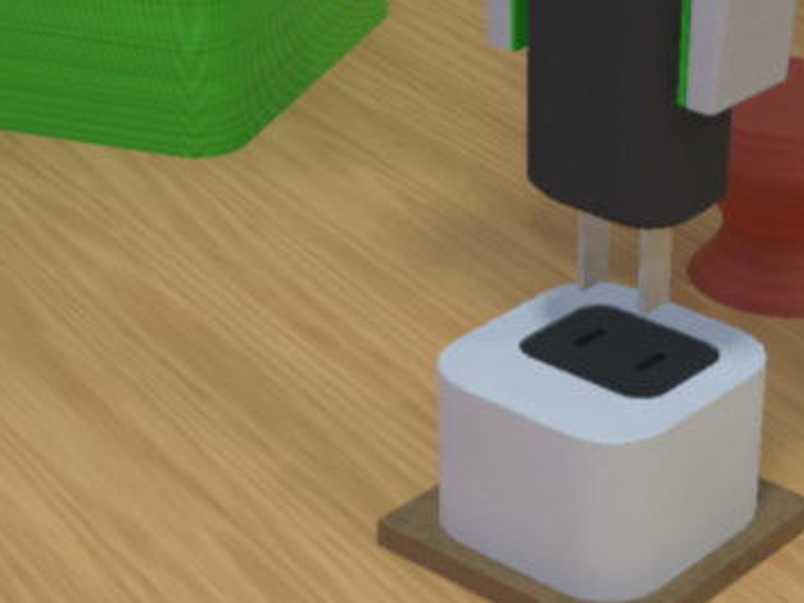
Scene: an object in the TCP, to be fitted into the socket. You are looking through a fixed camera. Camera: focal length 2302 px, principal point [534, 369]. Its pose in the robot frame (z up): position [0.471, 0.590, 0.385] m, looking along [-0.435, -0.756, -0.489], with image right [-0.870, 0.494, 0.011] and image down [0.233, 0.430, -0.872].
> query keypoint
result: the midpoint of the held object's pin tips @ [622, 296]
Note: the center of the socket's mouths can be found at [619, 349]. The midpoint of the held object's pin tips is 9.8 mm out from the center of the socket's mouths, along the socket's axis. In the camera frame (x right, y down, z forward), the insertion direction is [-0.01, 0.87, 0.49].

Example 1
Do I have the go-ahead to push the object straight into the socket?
Yes. It's lined up and straight, so push it straight in.

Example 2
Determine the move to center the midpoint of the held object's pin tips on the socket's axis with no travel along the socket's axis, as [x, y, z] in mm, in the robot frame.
[0.2, 0.0, 0.0]

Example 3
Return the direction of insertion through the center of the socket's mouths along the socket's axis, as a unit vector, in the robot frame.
[0.00, 0.00, -1.00]

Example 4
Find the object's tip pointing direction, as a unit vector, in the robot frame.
[0.00, 0.00, -1.00]
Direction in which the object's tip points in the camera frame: [-0.01, 0.87, 0.49]
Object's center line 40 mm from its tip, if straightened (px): [630, 67]
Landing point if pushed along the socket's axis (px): [620, 349]
